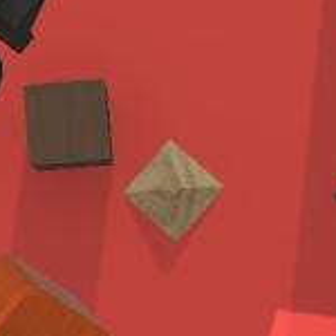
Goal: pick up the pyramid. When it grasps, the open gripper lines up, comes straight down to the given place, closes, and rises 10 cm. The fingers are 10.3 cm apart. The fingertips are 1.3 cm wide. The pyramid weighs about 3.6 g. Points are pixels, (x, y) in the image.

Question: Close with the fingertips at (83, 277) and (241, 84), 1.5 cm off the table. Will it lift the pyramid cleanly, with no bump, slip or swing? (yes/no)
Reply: no
